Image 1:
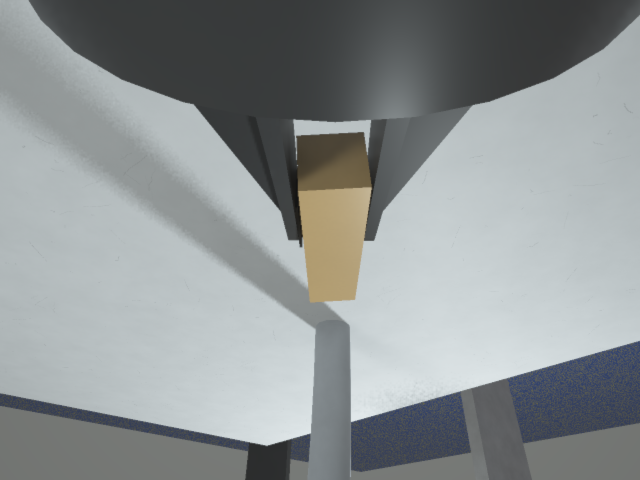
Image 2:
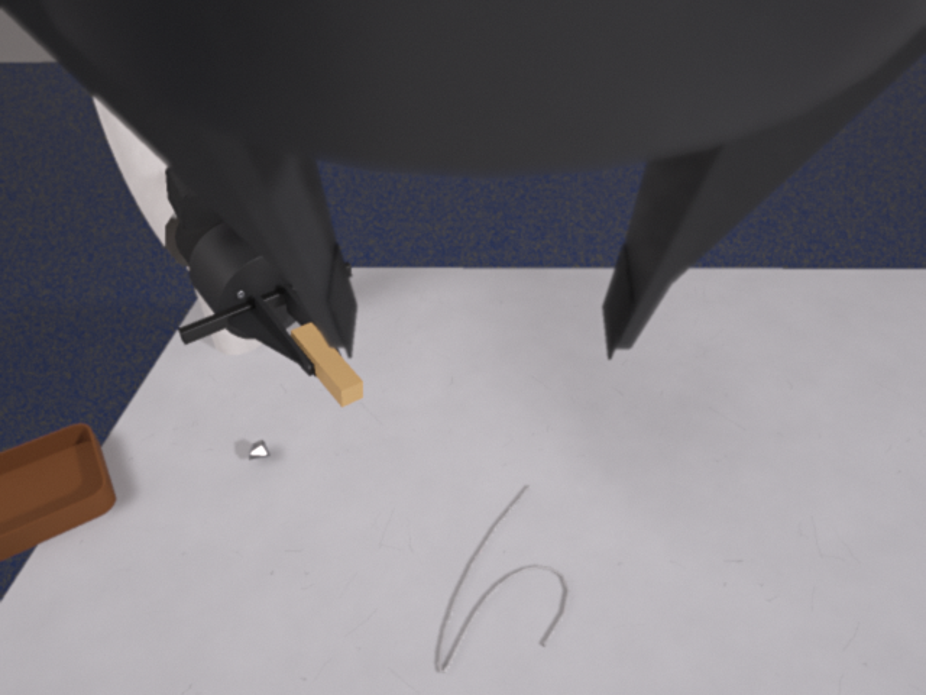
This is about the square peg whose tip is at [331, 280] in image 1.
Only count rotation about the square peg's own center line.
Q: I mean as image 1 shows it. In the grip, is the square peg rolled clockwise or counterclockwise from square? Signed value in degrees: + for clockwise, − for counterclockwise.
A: -4

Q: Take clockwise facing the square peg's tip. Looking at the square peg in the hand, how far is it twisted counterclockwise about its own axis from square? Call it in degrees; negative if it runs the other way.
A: -4

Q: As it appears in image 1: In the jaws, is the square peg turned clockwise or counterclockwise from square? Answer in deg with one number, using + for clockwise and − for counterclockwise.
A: -4

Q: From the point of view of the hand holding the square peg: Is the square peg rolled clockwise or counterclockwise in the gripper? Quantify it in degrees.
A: counterclockwise, 4 degrees

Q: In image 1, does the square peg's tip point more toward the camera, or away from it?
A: away
